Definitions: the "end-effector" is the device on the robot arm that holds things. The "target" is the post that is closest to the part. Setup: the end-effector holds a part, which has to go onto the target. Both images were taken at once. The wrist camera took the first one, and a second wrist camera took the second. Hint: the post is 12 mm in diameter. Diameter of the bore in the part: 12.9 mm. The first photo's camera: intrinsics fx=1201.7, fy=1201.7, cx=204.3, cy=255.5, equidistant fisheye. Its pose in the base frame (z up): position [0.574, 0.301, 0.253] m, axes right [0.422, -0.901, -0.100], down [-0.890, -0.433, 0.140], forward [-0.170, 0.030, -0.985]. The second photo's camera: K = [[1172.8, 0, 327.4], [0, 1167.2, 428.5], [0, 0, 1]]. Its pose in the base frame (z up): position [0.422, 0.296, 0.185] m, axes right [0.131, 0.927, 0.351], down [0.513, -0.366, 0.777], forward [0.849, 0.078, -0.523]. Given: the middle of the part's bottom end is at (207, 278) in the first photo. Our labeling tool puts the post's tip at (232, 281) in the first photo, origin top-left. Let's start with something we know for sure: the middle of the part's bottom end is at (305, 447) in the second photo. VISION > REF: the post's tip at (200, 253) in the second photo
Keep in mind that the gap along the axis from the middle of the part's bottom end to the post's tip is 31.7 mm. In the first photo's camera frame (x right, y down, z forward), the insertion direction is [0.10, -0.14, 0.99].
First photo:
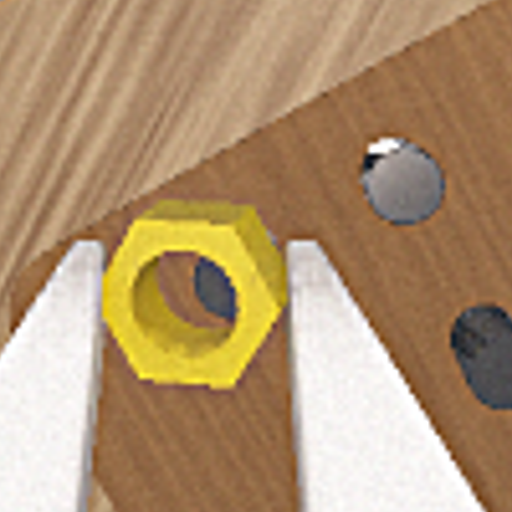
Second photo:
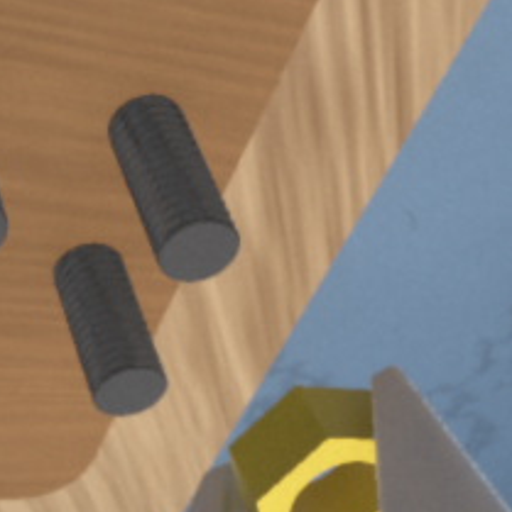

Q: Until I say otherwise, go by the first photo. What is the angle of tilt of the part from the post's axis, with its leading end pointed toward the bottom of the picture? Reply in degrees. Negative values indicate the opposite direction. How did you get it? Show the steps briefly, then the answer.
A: Leading end at (207, 278)
10 mm back along its center line: (184, 303)
If it were straight, that would be at (198, 292)
The difference has a component of 11.7 px toward the bottom of the picture
At about 8.68 px/mm, that's 11.7 / 8.68 = 1.3 mm
Its rear end leans asin(1.3 / 10) = 7° that way, so its leading end points toward the top of the picture
=> -7

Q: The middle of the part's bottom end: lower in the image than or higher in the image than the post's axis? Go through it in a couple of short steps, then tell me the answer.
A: Leading end at (207, 278), post at (232, 281)
Gap along the axis ≈ 31.7 mm
Pushed straight on, it lands at (228, 244)
Its miss has a component of 37.3 px toward the top of the picture
Scale that way ≈ 6.7 px/mm
Offset = 37.3 / 6.7 = 5.6 mm
=> higher

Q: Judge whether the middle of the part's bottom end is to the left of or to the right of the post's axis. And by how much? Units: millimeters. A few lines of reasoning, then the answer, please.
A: Leading end at (207, 278), post at (232, 281)
Gap along the axis ≈ 31.7 mm
Pushed straight on, it lands at (228, 244)
Its miss has a component of 4.1 px to the left
Scale that way ≈ 6.76 px/mm
Offset = 4.1 / 6.76 = 0.6 mm
=> 0.6 mm left

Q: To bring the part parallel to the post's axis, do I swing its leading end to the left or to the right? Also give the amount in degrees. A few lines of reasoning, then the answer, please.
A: Leading end at (207, 278)
10 mm back along its center line: (184, 303)
If it were straight, that would be at (198, 292)
The difference has a component of 14.3 px to the left
At about 8.77 px/mm, that's 14.3 / 8.77 = 1.6 mm
Its rear end leans asin(1.6 / 10) = 9° that way, so its leading end points to the right
=> 9° left
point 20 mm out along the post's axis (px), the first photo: (220, 306)
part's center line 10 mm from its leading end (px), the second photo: (338, 501)
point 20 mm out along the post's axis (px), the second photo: (246, 364)
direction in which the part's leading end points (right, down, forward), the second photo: [-0.40, -0.63, 0.67]
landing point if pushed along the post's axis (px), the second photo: (227, 268)

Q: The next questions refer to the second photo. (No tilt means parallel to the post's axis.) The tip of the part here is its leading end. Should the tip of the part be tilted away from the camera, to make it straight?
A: No

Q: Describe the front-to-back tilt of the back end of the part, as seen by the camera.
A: Leaning toward the camera

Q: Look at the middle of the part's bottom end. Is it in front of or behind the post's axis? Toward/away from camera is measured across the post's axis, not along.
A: behind

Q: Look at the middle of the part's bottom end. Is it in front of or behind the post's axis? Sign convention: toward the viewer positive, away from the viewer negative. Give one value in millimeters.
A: -4.9
